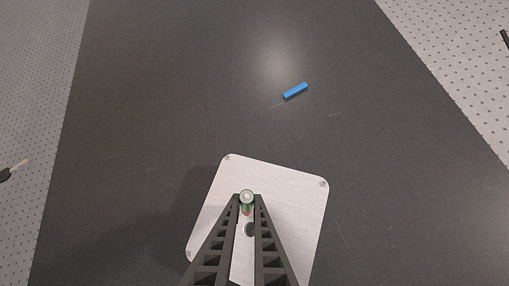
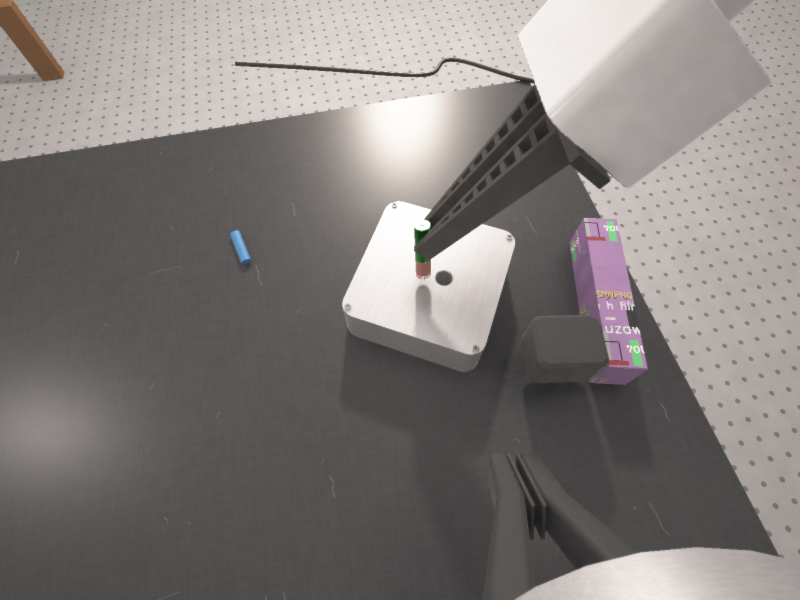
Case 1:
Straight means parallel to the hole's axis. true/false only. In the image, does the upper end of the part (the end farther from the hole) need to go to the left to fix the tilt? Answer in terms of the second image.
false
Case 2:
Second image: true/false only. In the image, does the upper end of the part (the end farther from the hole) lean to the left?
true
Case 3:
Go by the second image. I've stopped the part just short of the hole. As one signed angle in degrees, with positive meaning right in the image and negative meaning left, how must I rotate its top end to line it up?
5°
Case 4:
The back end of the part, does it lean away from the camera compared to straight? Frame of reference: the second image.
Yes
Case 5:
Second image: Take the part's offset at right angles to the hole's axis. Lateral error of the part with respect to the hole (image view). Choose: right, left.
Left
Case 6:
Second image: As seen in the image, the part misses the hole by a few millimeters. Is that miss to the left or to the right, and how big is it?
To the left, 15 mm
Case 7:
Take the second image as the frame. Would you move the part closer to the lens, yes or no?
No
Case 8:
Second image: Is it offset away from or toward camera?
Toward
